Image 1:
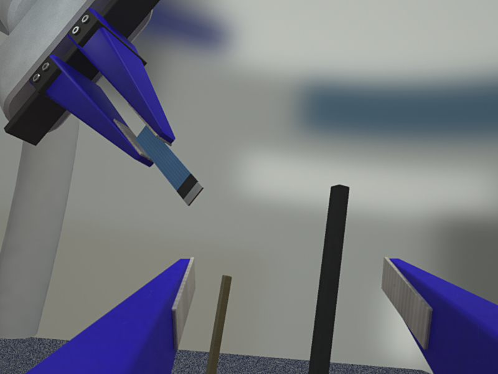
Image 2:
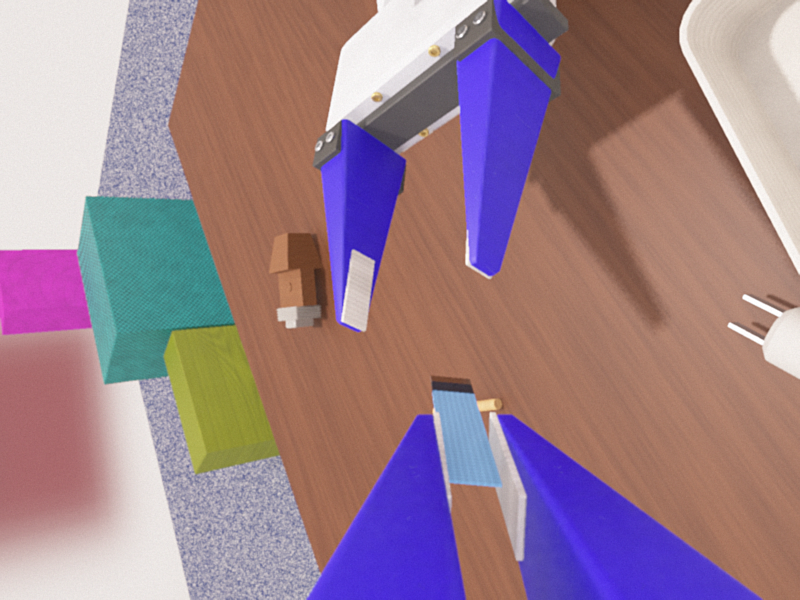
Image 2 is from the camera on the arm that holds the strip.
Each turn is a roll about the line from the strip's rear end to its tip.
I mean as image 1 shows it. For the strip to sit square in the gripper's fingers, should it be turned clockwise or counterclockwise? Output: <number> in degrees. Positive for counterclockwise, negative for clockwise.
-6

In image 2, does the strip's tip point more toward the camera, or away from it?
Away
